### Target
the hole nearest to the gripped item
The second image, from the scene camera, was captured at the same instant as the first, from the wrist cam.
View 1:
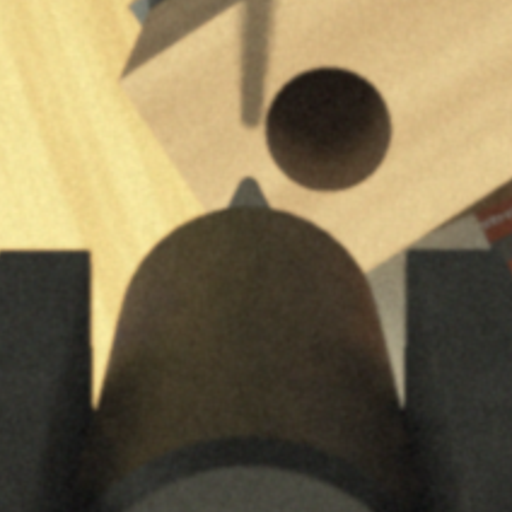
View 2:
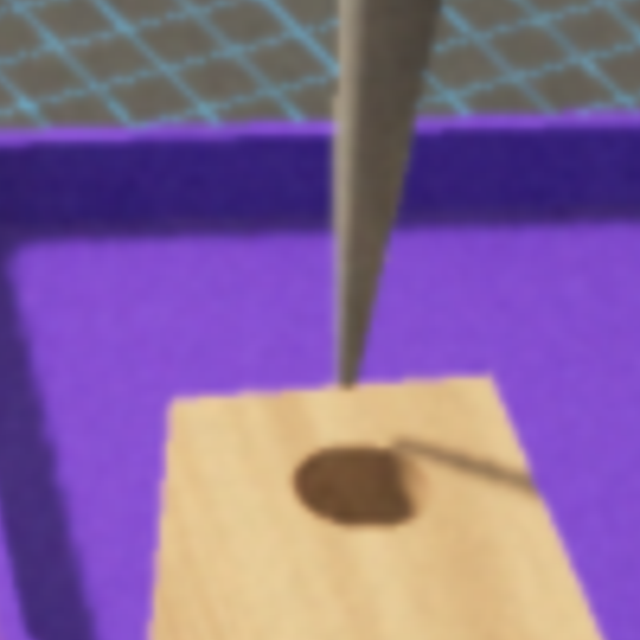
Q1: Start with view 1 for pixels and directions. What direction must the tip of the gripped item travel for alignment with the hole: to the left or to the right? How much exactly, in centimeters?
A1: Right, 0.75 cm
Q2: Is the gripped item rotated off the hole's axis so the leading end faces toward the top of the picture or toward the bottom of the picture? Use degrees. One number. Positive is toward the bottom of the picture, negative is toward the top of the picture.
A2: 0
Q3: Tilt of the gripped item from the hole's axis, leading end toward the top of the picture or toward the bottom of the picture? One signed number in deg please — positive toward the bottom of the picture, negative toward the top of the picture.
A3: 0
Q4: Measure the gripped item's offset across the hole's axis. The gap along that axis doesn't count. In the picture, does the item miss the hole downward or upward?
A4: It misses downward in the picture.
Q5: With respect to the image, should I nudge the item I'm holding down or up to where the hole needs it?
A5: up
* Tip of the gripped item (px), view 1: [248, 186]
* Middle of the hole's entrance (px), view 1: [328, 129]
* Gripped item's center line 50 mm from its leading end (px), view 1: [248, 341]
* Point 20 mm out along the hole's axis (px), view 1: [338, 172]
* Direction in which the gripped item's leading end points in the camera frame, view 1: [0.00, -0.07, 1.00]
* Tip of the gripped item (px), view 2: [346, 382]
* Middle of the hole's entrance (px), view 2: [362, 486]
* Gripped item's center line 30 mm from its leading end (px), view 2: [380, 86]
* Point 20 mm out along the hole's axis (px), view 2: [384, 292]
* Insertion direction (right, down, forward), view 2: [-0.05, 0.75, 0.66]
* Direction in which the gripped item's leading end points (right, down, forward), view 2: [-0.05, 0.75, 0.66]
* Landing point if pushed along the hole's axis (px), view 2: [342, 424]
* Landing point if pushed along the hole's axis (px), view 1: [248, 177]
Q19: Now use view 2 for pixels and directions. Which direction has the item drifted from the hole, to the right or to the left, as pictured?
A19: It has drifted to the left.
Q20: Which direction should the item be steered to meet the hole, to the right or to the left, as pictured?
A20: It should be steered to the right.
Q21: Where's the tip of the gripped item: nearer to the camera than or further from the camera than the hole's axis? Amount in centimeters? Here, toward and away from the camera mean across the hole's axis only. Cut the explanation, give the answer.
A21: Further, 0.85 cm
